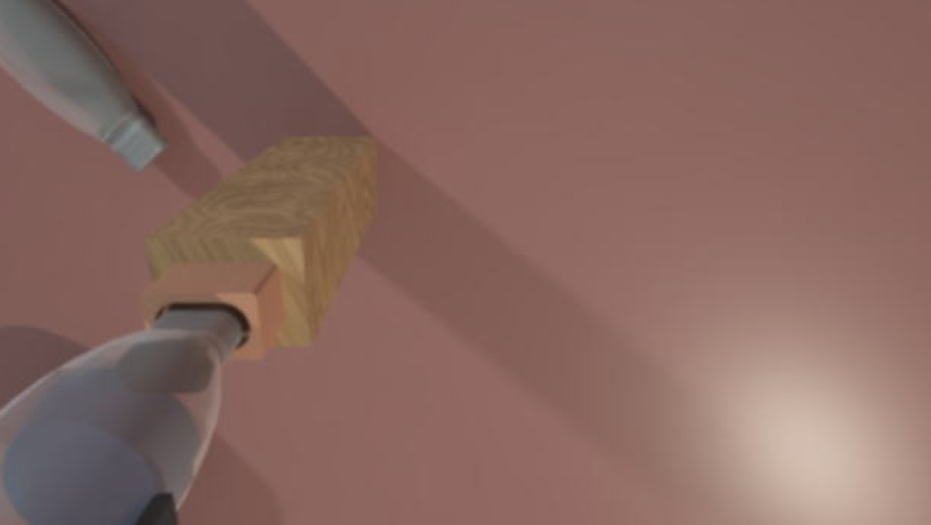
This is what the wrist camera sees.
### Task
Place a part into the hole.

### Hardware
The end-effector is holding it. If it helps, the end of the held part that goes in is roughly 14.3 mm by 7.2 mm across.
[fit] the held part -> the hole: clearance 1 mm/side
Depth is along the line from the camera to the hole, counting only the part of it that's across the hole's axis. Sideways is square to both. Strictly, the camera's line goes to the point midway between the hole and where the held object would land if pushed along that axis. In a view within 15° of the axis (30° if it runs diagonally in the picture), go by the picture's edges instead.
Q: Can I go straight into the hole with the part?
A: Yes. It's lined up and straight, so push it straight in.
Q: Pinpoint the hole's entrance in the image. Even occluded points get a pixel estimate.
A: [202, 327]
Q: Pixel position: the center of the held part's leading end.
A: [200, 329]
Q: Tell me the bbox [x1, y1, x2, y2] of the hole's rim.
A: [154, 302, 250, 351]
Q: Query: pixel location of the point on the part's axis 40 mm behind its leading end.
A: [87, 465]
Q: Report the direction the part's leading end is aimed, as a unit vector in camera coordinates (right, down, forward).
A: [0.00, -0.40, 0.92]
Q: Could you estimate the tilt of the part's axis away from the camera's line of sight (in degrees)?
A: 31°
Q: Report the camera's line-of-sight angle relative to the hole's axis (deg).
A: 31°
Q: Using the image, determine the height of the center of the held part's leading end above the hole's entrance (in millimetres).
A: 0.9 mm
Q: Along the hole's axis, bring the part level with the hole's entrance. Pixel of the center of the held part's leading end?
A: [202, 327]
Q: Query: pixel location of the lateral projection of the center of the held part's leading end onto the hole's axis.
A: [200, 329]
